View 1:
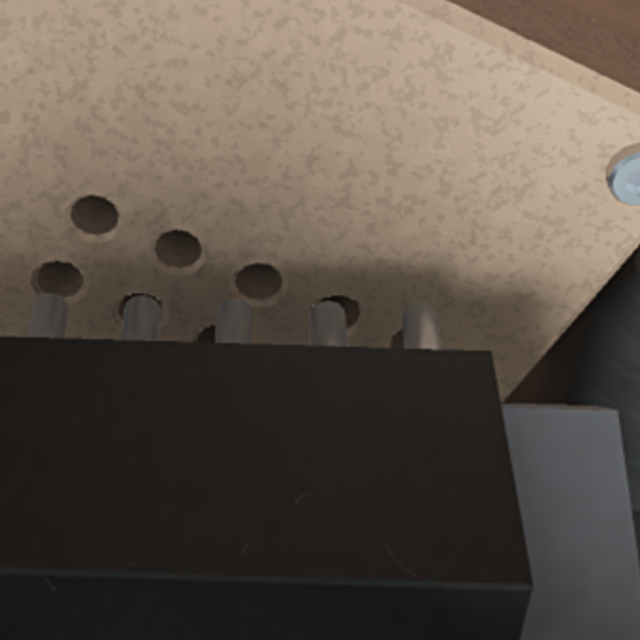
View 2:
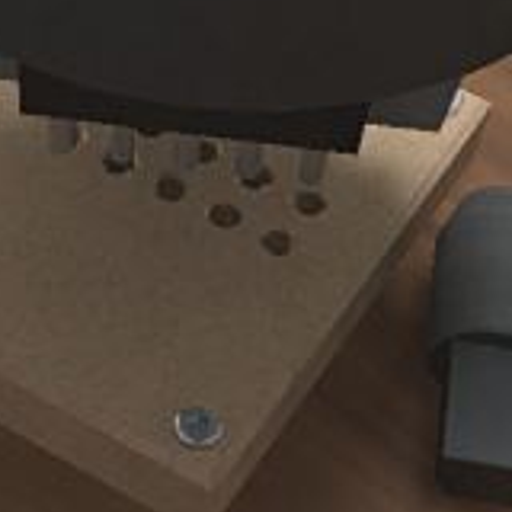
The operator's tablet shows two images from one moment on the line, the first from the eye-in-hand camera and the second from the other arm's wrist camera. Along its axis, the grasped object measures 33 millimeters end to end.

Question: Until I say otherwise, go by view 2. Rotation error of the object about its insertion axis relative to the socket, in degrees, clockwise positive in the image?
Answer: -25

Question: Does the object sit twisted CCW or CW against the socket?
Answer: It sits twisted 25° CCW.
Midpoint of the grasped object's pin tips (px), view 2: (187, 139)
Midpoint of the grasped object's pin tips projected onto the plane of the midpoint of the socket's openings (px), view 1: (234, 313)
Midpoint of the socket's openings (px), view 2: (187, 167)
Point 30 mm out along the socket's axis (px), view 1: (232, 572)
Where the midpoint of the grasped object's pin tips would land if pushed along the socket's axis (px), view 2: (184, 165)

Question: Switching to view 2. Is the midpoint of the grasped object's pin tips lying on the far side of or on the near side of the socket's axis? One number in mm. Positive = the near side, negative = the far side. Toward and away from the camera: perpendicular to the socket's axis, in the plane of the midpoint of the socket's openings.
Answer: 0
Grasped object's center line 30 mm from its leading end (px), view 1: (225, 620)
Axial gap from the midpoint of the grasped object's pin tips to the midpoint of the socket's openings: 5 mm
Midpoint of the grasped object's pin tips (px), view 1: (233, 347)
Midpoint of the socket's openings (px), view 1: (238, 315)
